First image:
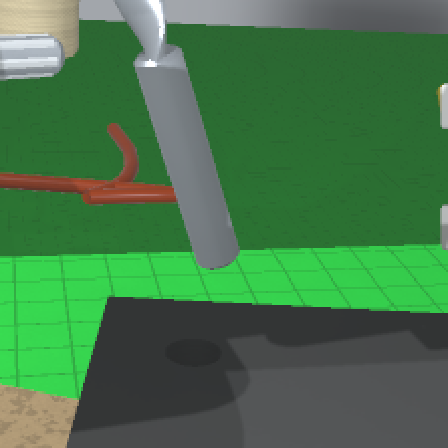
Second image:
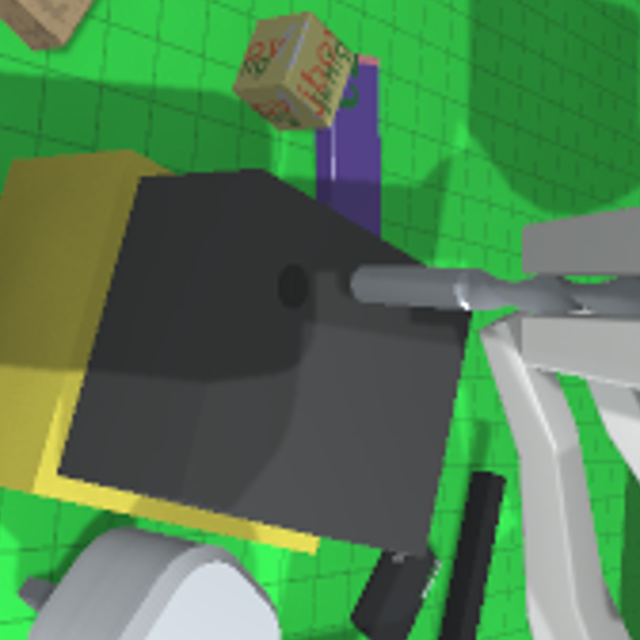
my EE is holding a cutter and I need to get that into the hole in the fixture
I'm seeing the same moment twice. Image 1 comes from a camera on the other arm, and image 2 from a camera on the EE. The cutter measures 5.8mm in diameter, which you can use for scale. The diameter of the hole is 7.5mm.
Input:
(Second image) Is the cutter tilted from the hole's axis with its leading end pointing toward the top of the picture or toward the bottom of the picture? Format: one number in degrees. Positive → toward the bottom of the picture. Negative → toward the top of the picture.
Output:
-1
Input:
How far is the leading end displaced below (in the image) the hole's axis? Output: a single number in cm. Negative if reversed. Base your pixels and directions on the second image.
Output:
-0.06
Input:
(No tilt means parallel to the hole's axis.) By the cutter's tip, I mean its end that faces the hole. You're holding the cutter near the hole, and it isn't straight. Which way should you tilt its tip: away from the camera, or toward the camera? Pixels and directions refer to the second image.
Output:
toward
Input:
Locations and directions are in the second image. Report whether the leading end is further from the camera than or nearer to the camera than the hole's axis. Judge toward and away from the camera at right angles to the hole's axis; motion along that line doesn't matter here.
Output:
further
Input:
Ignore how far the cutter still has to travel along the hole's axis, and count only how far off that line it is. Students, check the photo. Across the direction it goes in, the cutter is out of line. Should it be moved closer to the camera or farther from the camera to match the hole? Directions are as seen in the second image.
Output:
Closer
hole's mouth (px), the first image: [193, 352]
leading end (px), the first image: [219, 259]
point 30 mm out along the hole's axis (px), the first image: [207, 135]
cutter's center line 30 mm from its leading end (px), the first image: [154, 46]
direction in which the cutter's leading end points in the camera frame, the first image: [0.20, 0.88, 0.42]
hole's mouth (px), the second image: [293, 286]
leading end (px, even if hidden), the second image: [364, 283]
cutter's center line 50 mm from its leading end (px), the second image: [577, 293]
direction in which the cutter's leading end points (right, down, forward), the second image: [-0.55, -0.02, 0.84]
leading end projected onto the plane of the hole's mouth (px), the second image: [305, 282]
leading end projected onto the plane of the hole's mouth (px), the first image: [212, 347]
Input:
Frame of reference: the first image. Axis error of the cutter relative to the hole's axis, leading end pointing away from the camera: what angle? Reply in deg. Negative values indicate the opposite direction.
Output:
7
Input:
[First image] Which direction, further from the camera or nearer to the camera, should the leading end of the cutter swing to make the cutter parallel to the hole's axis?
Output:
nearer
